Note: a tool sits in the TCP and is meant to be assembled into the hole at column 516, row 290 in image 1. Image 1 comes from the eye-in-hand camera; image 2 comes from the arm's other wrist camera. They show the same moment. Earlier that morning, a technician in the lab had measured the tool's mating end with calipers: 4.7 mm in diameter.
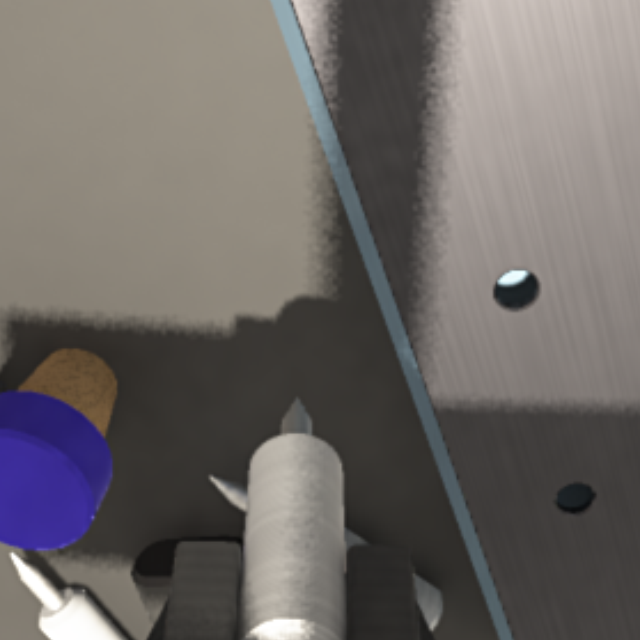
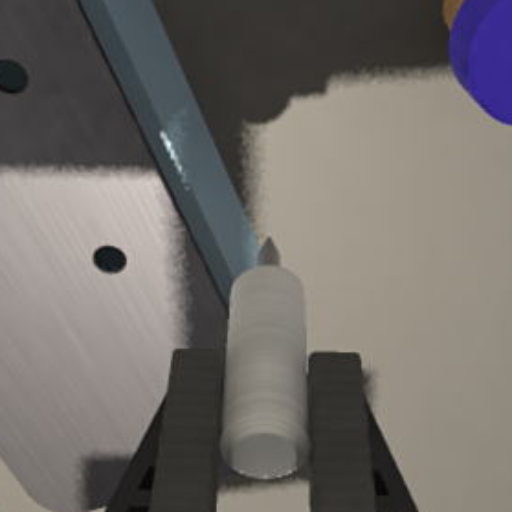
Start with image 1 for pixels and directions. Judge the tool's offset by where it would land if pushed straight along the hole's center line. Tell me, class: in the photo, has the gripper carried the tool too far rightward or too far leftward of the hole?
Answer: It has carried it too far leftward.
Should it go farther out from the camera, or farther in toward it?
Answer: Farther in toward the camera, 7.4 mm.
